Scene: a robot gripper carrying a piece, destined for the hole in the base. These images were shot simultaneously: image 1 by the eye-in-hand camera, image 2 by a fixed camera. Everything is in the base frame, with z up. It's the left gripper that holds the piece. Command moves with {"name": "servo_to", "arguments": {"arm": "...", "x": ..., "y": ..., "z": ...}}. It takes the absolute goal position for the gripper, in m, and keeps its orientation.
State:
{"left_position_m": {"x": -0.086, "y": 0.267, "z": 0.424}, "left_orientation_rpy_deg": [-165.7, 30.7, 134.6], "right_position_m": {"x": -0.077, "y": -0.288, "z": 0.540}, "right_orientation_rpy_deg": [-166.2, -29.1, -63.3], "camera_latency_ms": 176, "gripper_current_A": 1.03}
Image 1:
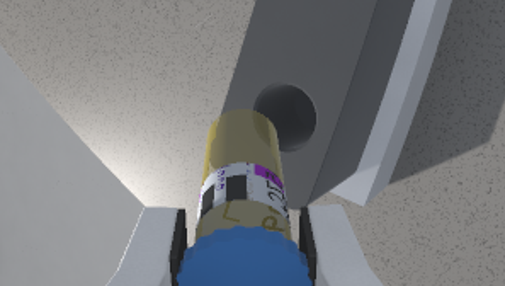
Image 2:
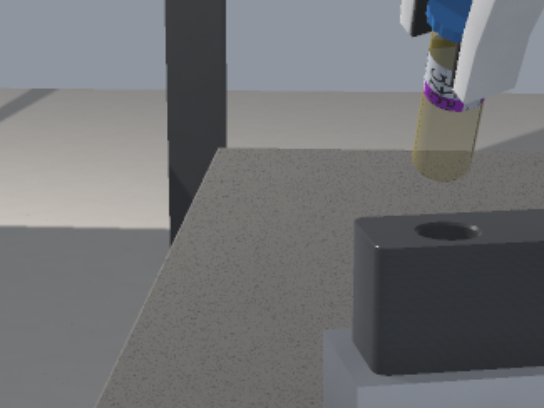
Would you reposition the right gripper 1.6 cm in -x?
{"name": "servo_to", "arguments": {"arm": "right", "x": -0.093, "y": -0.288, "z": 0.540}}
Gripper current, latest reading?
1.03 A
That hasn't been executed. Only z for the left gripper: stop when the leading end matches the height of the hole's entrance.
{"name": "servo_to", "arguments": {"arm": "left", "x": -0.086, "y": 0.267, "z": 0.392}}
